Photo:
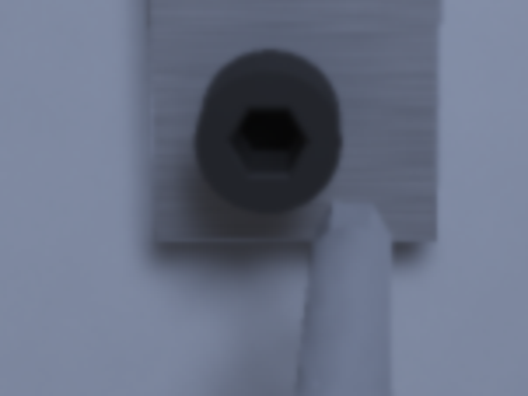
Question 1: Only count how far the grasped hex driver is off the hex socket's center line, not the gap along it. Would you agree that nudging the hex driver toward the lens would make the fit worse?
No
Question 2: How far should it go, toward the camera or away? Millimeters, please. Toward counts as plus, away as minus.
+8.0 mm
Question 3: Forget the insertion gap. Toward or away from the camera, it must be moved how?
Toward the camera
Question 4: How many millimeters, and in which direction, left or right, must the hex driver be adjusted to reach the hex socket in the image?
10.3 mm, left
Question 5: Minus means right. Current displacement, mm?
-10.3 mm
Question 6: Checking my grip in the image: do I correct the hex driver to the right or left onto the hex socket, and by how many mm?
Left, 10.3 mm
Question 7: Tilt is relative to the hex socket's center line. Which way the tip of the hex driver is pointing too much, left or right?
It points too much to the right.
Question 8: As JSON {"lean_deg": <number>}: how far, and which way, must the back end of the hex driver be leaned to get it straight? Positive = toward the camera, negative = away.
{"lean_deg": 2}
